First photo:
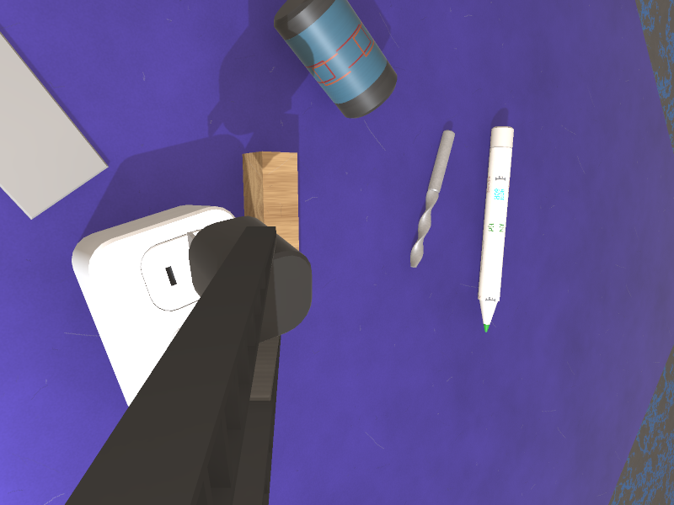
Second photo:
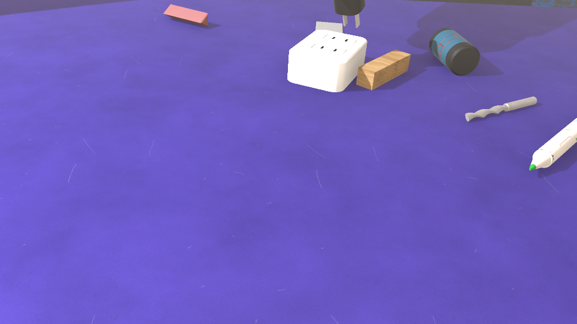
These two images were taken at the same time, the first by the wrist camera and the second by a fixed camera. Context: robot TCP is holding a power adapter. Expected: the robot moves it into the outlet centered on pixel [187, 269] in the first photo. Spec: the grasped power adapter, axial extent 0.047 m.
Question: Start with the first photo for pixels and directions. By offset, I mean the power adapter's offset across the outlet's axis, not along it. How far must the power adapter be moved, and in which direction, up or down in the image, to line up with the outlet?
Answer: 13.1 mm down
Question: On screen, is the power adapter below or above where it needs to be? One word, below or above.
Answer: above
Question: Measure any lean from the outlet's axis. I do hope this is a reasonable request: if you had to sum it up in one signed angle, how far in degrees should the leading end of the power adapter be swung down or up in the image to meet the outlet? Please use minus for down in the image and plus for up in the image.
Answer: -18°
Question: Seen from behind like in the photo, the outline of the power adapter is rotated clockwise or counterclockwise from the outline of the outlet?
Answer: clockwise
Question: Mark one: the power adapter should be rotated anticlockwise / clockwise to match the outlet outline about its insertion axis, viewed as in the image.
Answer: anticlockwise
